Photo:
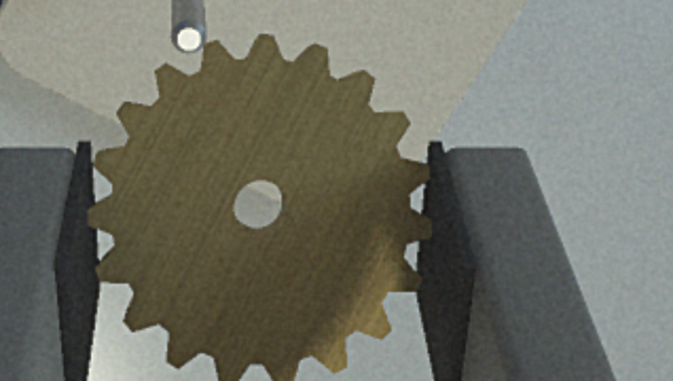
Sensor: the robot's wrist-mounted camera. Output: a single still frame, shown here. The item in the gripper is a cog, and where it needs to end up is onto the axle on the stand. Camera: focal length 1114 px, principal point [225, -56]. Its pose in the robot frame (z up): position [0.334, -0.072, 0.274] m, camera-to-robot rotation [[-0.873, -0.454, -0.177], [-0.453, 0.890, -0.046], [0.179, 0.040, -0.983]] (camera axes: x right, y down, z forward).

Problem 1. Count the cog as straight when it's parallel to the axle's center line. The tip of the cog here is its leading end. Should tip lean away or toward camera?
toward
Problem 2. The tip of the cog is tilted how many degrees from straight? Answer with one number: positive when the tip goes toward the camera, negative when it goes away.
-25°
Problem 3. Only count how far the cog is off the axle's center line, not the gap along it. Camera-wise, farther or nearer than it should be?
Farther
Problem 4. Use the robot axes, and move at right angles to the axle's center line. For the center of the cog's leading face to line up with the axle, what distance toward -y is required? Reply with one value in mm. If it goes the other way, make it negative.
-2.2
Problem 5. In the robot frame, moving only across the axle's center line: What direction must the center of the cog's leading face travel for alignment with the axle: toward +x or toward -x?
+x
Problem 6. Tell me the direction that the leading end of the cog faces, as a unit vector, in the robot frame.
[-0.21, 0.09, -0.97]
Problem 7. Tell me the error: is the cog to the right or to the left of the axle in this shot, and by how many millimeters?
To the right, 7.7 millimeters
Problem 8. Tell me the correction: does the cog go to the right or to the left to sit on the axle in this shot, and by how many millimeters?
To the left, 7.7 millimeters
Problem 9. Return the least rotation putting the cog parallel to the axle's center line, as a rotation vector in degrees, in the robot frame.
[-21, -12, 4]
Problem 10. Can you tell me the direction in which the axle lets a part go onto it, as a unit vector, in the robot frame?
[0.00, -0.28, -0.96]
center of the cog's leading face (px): [256, 201]
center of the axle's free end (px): [188, 39]
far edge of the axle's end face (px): [189, 49]
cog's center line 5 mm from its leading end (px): [259, 205]
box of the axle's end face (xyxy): [177, 28, 200, 49]
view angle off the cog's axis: 6°
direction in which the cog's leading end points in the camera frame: [-0.03, 0.14, 0.99]
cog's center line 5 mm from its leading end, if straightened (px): [259, 222]
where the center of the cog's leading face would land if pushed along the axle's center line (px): [235, 47]
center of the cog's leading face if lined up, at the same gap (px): [193, 191]
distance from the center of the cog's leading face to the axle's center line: 8.0 mm
